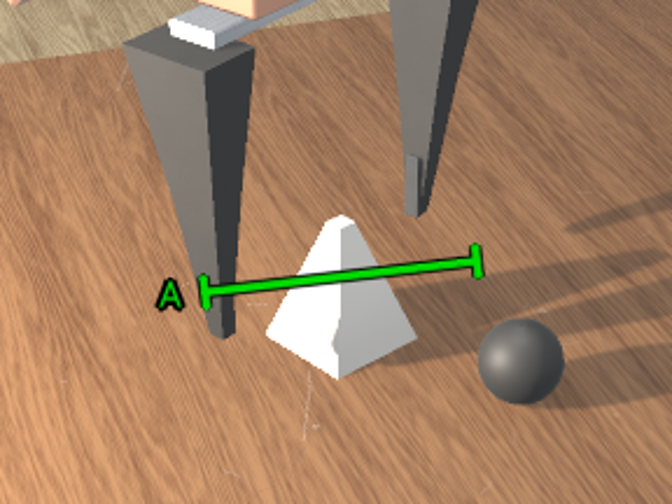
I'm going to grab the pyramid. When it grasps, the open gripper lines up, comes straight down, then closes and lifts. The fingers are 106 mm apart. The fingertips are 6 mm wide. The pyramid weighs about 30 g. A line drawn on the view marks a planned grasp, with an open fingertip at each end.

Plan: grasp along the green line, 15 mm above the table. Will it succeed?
No
